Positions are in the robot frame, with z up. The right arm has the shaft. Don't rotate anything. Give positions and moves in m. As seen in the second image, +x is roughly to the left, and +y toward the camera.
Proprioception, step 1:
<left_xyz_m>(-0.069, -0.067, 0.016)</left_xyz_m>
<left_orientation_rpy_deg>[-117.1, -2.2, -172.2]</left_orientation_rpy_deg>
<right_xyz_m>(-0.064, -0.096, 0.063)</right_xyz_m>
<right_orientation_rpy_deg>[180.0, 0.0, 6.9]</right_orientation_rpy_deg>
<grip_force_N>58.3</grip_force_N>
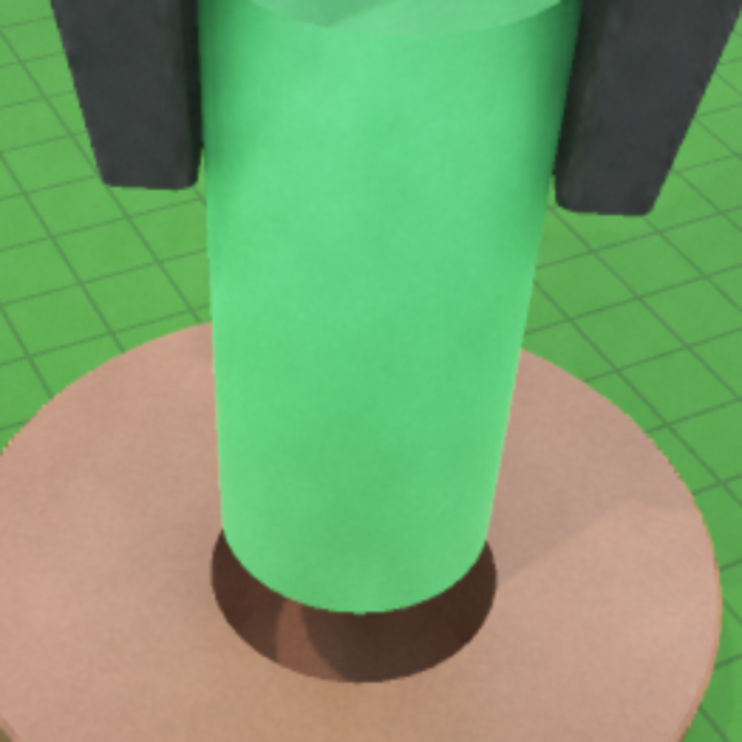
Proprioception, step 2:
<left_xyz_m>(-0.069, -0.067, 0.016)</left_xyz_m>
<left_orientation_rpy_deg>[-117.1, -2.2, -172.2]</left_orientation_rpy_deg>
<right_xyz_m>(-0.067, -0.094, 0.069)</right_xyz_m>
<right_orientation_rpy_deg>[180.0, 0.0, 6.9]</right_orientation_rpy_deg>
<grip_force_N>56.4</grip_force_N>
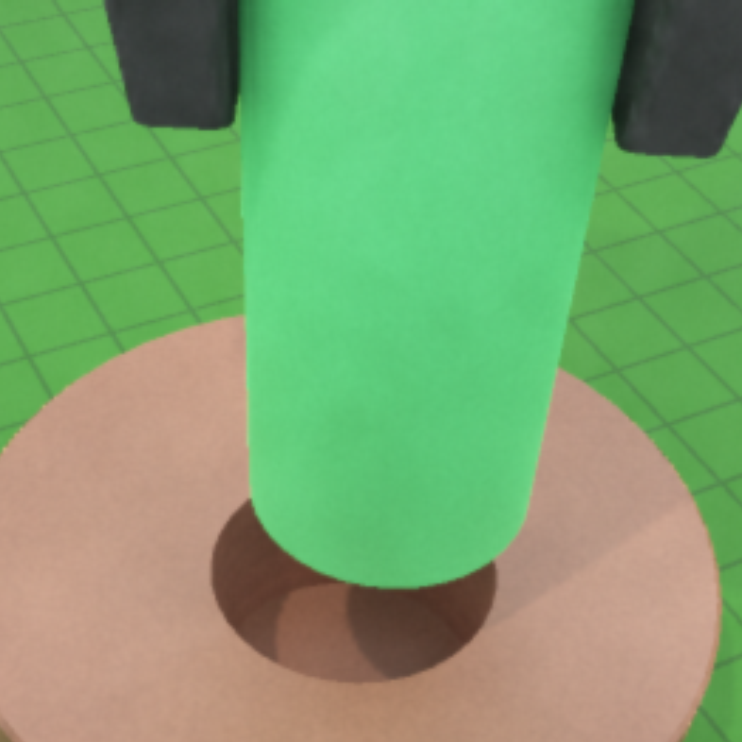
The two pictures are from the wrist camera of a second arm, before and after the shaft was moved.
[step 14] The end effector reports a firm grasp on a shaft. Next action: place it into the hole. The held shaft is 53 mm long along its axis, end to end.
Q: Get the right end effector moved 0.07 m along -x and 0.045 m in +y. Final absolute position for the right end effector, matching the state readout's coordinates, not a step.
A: (-0.137, -0.049, 0.069)
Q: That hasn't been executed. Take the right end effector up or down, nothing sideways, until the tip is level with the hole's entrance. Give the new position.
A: (-0.067, -0.094, 0.058)
